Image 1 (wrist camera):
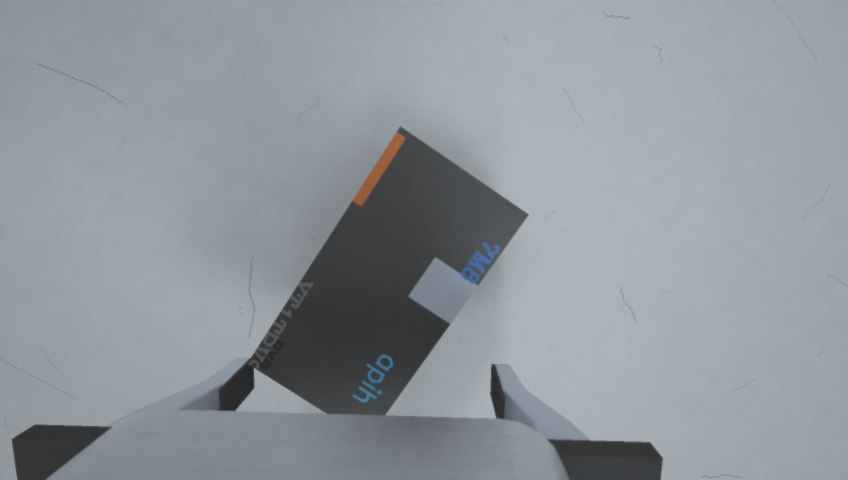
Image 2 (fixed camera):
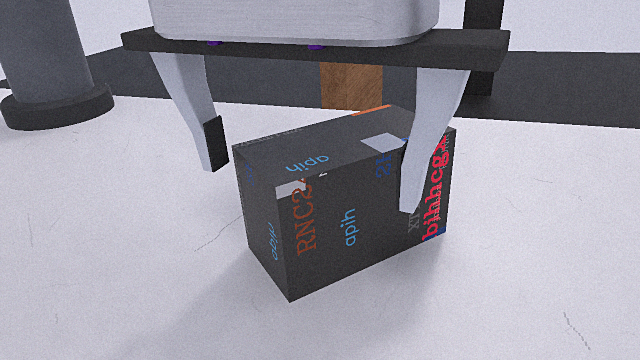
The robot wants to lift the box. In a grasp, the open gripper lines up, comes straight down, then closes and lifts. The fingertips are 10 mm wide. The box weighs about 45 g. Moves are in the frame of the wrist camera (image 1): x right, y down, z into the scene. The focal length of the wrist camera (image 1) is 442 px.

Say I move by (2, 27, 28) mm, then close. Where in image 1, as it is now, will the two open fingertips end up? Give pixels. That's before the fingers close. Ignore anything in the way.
(288, 421) and (485, 426)

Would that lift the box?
No

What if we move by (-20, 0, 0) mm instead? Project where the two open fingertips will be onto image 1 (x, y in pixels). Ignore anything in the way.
(191, 372) and (426, 379)

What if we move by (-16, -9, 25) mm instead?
(236, 328) and (435, 332)

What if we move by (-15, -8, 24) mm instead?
(239, 331) and (440, 336)

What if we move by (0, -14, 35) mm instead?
(288, 311) and (476, 315)

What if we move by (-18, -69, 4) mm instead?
(202, 154) and (432, 157)

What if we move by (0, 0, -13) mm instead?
(237, 386) and (497, 393)
